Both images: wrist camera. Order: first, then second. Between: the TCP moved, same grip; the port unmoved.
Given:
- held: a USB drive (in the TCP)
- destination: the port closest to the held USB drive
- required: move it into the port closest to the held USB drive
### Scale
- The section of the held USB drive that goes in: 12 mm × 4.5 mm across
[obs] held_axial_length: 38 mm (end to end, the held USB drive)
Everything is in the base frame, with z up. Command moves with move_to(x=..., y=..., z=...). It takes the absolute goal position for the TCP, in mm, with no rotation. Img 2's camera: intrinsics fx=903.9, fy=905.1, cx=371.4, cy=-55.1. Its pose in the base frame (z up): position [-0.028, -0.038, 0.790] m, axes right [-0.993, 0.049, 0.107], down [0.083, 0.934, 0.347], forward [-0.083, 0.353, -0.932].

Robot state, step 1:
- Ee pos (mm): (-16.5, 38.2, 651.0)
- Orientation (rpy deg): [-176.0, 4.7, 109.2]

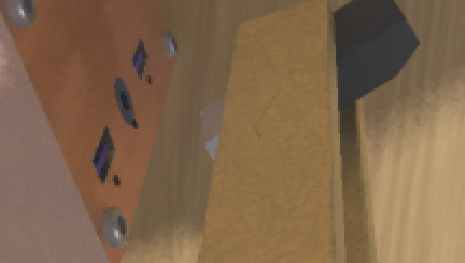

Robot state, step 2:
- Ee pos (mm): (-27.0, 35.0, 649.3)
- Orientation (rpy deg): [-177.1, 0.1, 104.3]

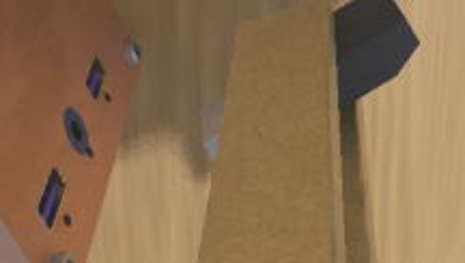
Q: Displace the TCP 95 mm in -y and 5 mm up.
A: move_to(x=-27.0, y=-60.0, z=654.3)
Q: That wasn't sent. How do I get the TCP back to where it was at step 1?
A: move_to(x=-16.5, y=38.2, z=651.0)
